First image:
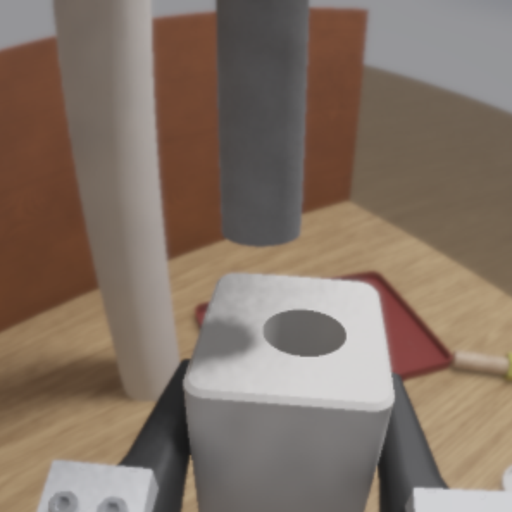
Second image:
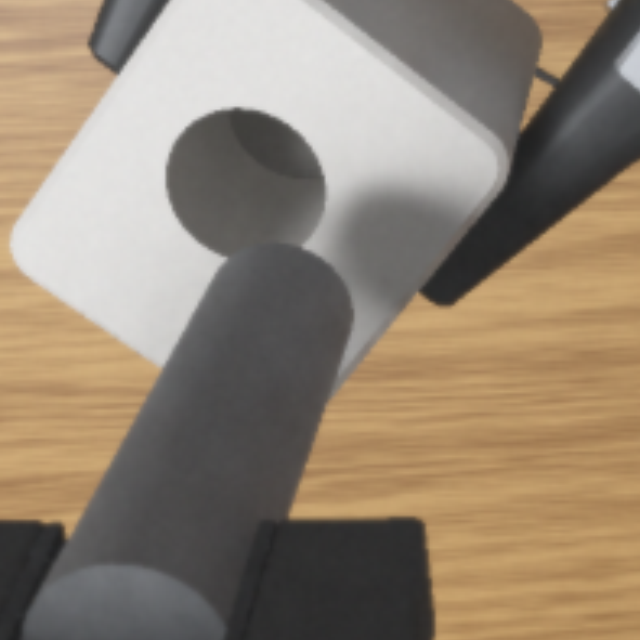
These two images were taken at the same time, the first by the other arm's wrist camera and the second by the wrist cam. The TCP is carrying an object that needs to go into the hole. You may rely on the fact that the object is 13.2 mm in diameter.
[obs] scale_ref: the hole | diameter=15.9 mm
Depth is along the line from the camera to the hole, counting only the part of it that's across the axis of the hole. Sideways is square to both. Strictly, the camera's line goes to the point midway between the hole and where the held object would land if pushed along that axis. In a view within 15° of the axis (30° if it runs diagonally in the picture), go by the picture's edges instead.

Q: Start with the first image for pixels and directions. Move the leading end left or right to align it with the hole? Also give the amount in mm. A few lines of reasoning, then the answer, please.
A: Leading end at x=261, y=230, hole at x=304, y=331
Gap along the axis ≈ 20.0 mm
Pushed straight in, it lands at x=258, y=328
Its miss has a component of 46.0 px left
Scale that way ≈ 5.34 px/mm
Offset = 46.0 / 5.34 = 8.6 mm
=> Right, 8.6 mm
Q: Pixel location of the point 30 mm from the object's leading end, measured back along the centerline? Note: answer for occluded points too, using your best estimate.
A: x=262, y=51
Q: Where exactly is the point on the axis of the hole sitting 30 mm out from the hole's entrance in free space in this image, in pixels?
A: x=317, y=177
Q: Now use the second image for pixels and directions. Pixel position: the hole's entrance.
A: x=245, y=186
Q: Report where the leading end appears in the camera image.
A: x=280, y=311
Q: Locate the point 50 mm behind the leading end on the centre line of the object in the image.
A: x=152, y=600
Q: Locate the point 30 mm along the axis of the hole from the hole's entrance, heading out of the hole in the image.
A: x=170, y=295
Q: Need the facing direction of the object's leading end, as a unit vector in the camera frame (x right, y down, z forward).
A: [-0.03, -0.46, 0.89]
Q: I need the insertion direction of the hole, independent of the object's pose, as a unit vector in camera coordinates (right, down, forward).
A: [0.00, -0.45, 0.89]
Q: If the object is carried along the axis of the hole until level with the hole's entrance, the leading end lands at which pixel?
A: x=318, y=238
